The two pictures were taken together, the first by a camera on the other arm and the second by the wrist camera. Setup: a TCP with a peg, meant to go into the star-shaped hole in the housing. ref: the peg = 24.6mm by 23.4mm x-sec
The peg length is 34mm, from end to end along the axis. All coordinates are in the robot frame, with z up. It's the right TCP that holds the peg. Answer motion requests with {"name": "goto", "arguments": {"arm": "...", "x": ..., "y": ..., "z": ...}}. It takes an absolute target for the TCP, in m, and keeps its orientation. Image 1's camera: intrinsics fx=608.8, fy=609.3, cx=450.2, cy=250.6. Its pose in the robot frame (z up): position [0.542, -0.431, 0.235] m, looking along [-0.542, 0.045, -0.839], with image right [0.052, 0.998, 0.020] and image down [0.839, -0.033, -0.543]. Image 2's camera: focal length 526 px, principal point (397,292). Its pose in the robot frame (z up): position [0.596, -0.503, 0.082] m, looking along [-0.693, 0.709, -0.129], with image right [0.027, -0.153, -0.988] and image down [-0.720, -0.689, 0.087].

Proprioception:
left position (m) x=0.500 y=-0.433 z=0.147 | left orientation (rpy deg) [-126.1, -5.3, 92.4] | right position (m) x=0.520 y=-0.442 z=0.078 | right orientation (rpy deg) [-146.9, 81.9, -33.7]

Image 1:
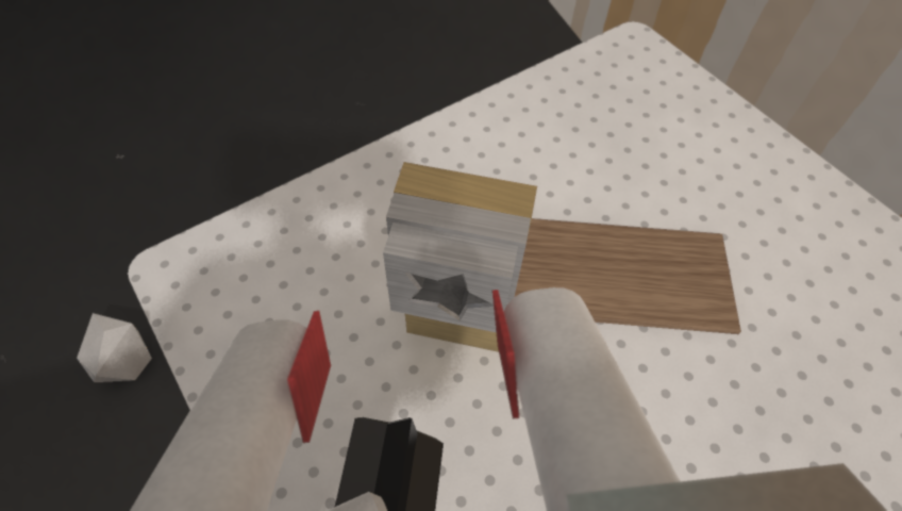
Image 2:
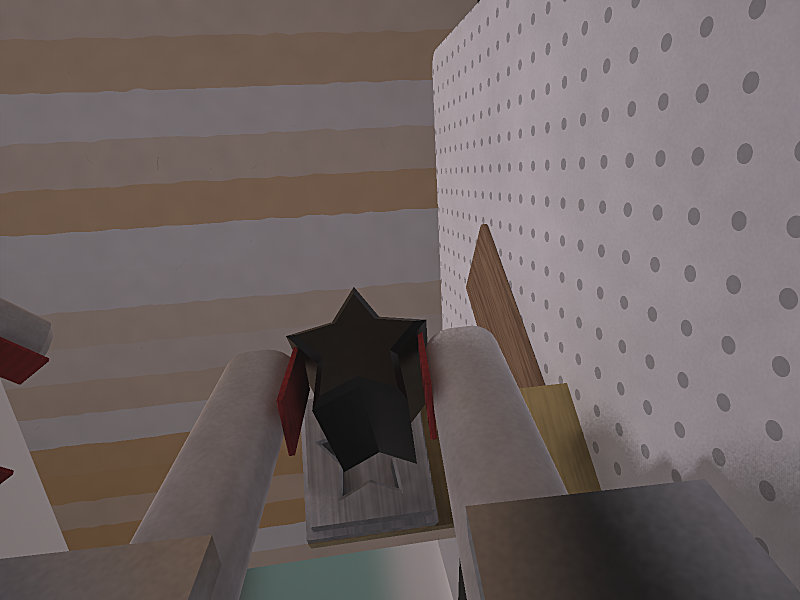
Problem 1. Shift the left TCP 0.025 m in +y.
{"name": "goto", "arguments": {"arm": "left", "x": 0.500, "y": -0.408, "z": 0.147}}

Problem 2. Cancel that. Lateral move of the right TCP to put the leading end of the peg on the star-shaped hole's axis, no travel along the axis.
{"name": "goto", "arguments": {"arm": "right", "x": 0.521, "y": -0.438, "z": 0.079}}

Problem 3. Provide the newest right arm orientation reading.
[-146.9, 81.9, -33.7]
